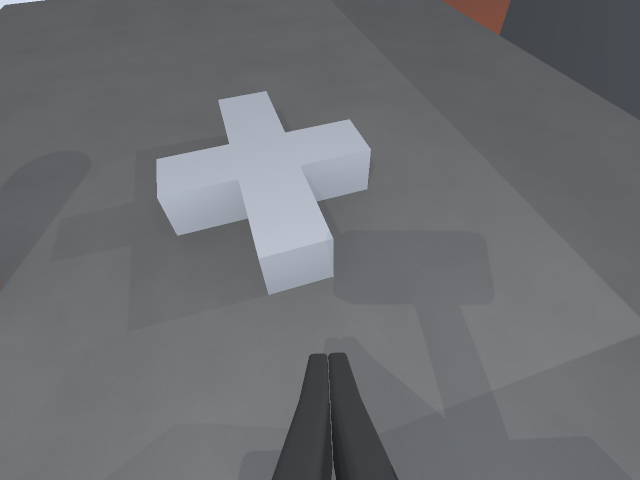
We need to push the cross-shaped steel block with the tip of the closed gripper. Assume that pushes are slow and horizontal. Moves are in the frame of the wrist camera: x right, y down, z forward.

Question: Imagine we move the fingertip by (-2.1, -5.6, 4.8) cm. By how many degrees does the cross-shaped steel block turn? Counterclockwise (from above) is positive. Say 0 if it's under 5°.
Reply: 0
